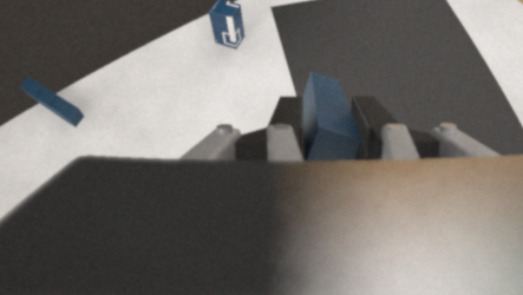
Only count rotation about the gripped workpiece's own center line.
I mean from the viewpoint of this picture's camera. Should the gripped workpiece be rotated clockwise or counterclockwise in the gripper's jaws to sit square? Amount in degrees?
18° counterclockwise
